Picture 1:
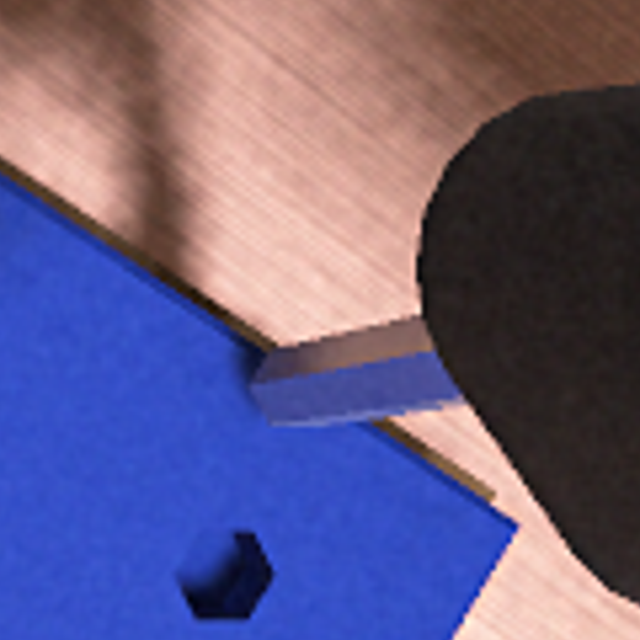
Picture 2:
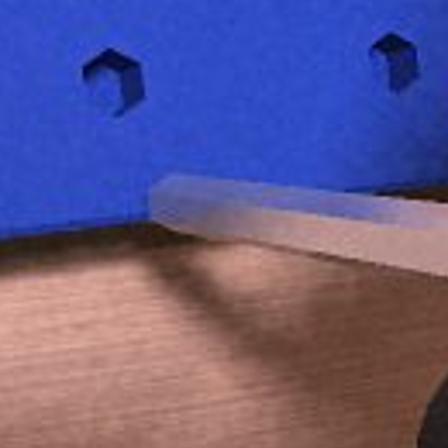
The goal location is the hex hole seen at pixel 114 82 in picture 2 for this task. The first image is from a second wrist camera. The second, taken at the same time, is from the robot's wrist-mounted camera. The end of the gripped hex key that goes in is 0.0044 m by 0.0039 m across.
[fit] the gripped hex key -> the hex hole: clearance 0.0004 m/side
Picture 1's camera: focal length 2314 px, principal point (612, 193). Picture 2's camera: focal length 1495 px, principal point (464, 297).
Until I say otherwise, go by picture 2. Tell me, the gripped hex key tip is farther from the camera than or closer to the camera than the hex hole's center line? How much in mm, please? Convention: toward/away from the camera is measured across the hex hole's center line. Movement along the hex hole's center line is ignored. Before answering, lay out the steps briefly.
Picture 2: tip at (171, 202), hex hole at (114, 82)
Picture 1: tip at (289, 388), hex hole at (224, 575)
Let g be the gap along the axis, d the offset away from picture 2's camera, and s the offset downward in picture 2
s ≈ 9.7 mm
In picture 2 it looks 0.2 mm out along the axis: 0.34 g + 0.93 d - 0.12 s = 0.2
In picture 1 it looks -1.0 mm out along the axis: 0.28 g - 0.96 d - 0.04 s = -1.0
Solving: g = 1.3 mm, d = 1.0 mm
Answer: 1.0 mm farther

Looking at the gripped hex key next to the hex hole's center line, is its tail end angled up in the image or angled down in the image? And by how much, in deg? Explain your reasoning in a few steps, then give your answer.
Tip at (171, 202)
30 mm back along its center line: (357, 230)
If it were straight, that would be at (350, 169)
The difference has a component of 60.9 px down in the image
At about 17.07 px/mm, that's 60.9 / 17.07 = 3.6 mm
Its tail end leans asin(3.6 / 30) = 7° that way, so its tip points up in the image
Answer: 7° down

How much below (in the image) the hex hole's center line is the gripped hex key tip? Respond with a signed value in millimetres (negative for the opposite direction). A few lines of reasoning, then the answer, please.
Tip at (171, 202), hex hole at (114, 82)
Gap along the axis ≈ 1.2 mm
Pushed straight in, it lands at (166, 203)
Its miss has a component of 130.1 px down in the image
Scale that way ≈ 13.38 px/mm
Offset = 130.1 / 13.38 = 9.7 mm
Answer: 9.7
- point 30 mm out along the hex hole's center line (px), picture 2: (277, 14)
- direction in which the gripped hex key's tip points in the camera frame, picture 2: [-0.53, -0.11, 0.84]
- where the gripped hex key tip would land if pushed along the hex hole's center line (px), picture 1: (282, 387)

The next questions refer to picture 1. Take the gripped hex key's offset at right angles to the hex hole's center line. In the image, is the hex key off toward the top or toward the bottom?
Top

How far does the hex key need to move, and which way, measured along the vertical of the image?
9.8 mm toward the bottom
